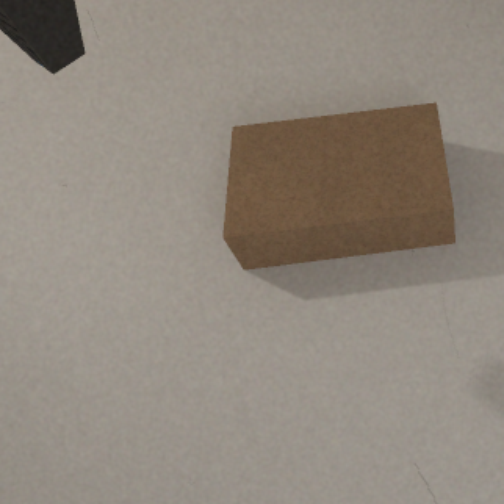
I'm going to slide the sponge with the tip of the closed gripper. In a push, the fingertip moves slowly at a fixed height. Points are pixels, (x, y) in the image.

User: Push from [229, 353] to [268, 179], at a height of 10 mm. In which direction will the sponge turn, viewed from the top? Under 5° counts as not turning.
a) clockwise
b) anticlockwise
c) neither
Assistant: a
